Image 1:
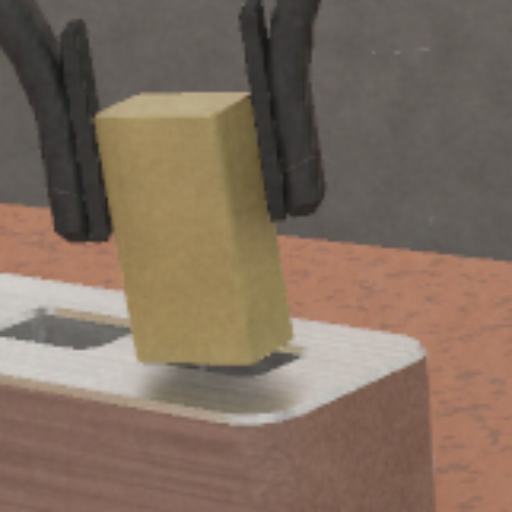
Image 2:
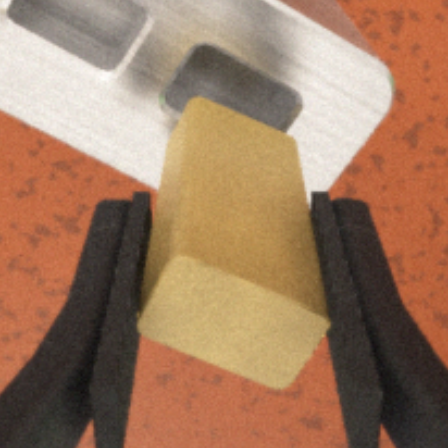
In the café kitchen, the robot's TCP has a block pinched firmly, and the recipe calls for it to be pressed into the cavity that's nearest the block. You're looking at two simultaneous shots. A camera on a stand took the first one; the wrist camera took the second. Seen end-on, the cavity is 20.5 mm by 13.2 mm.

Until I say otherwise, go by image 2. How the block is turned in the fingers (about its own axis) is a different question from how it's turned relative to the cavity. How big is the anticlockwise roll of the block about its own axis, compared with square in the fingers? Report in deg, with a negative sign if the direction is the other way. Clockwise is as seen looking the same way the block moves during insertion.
-26
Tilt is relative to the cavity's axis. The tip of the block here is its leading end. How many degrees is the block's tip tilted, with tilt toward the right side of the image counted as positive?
5°
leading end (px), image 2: [231, 145]
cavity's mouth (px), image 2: [231, 102]
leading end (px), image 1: [215, 350]
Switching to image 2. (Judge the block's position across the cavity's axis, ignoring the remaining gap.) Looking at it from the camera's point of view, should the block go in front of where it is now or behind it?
front
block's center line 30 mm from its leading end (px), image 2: [231, 288]
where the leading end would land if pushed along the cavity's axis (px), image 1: [217, 367]
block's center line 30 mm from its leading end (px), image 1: [179, 141]
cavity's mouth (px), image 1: [224, 353]
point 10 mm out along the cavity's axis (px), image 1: [218, 285]
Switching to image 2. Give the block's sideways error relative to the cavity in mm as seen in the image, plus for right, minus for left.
-1 mm
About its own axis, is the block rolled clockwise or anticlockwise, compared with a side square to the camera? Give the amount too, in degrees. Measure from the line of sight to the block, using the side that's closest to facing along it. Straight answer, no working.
clockwise, 26 degrees
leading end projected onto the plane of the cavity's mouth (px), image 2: [229, 136]
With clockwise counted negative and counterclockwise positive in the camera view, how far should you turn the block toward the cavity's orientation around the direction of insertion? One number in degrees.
-8°
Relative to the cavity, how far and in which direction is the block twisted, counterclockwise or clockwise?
It's twisted 8° counterclockwise.
